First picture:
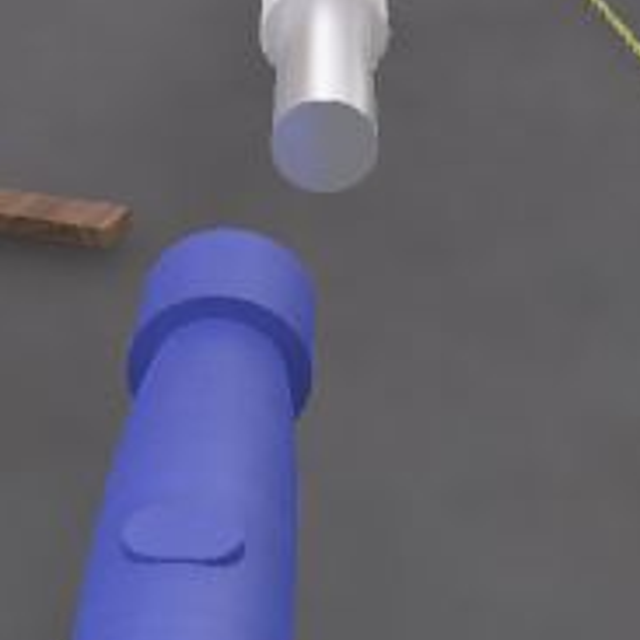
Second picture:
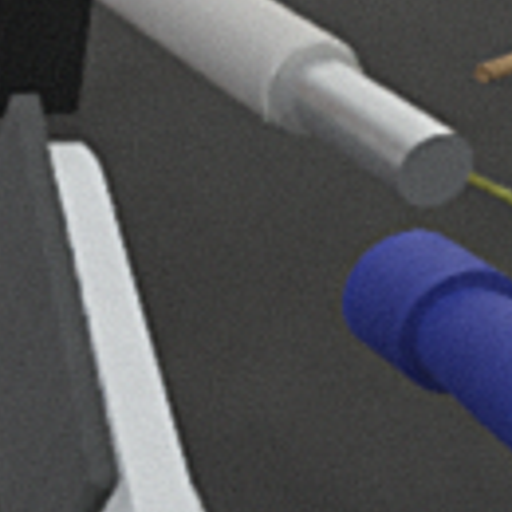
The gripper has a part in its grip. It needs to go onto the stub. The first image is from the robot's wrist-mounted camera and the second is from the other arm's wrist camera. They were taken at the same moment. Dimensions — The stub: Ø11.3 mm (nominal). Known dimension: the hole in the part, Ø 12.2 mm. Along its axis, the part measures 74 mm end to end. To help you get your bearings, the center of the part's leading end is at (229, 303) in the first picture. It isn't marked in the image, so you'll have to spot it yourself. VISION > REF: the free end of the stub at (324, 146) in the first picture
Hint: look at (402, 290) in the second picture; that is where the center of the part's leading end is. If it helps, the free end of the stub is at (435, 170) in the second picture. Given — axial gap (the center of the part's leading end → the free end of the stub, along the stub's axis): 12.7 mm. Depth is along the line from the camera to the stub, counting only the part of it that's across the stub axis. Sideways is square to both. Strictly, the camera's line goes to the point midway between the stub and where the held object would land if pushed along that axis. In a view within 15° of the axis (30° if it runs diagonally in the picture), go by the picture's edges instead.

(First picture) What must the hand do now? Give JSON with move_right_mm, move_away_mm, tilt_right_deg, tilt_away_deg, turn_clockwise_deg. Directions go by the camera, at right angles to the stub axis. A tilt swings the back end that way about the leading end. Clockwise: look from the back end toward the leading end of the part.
{"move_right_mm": 9.0, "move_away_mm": -12.6, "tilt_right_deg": 1, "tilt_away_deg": 3, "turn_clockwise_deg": 0}
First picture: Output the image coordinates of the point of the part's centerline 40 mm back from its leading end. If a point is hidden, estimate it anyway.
(195, 545)
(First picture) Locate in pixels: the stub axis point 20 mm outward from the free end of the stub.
(325, 237)
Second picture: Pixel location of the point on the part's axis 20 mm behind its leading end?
(489, 351)
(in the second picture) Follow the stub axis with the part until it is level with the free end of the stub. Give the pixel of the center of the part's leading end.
(353, 251)
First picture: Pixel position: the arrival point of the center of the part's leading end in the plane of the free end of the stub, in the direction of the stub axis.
(235, 243)
